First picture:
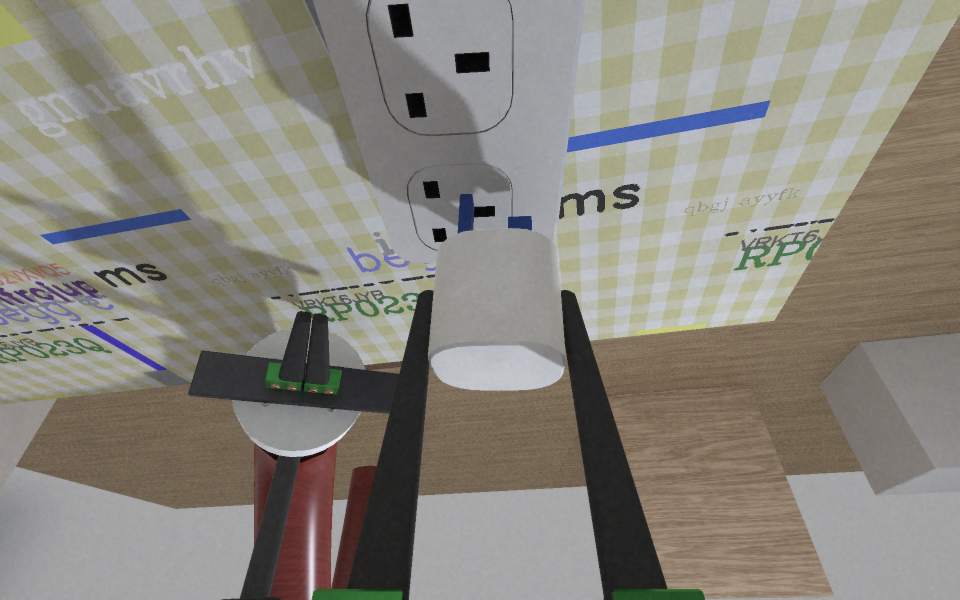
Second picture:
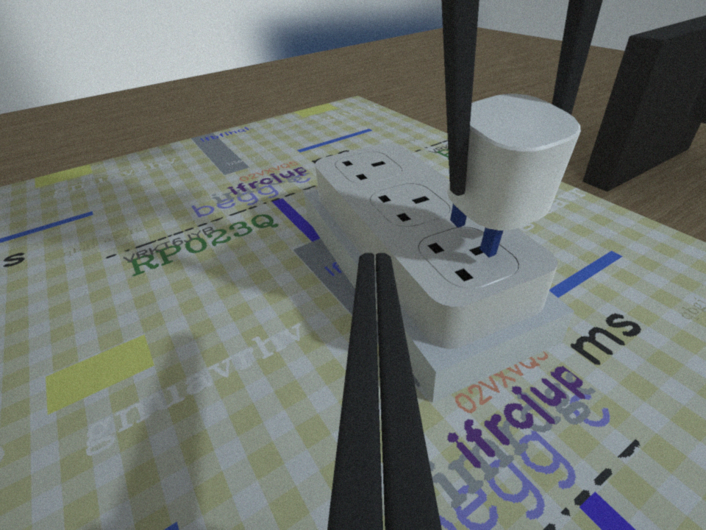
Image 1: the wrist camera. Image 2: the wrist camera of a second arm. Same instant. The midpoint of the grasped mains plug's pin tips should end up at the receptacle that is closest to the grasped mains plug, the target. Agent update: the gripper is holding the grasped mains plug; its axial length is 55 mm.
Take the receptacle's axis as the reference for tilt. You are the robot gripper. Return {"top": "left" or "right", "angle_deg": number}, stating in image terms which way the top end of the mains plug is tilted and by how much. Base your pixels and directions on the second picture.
{"top": "right", "angle_deg": 3.4}
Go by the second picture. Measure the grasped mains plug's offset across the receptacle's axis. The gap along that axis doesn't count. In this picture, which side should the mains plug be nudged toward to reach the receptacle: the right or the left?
It should be nudged toward the left.
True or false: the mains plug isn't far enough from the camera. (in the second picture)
False
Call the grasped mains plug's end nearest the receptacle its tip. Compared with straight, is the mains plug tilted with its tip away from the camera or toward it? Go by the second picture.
It's tilted with its tip away from the camera.
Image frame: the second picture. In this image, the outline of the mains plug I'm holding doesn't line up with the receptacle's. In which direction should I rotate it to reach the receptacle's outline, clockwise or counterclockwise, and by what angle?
Clockwise, 2.1°.
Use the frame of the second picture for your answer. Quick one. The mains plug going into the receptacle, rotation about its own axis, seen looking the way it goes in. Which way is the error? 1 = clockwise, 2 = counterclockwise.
2
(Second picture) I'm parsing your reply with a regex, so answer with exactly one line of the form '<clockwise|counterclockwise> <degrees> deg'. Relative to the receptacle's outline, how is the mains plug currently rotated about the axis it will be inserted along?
counterclockwise 2.1 deg
